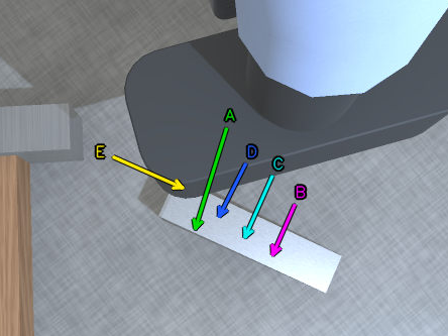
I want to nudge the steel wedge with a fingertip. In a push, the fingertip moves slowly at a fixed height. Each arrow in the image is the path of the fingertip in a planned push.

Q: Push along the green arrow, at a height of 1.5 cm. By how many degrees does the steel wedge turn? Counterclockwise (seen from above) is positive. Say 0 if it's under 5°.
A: 25
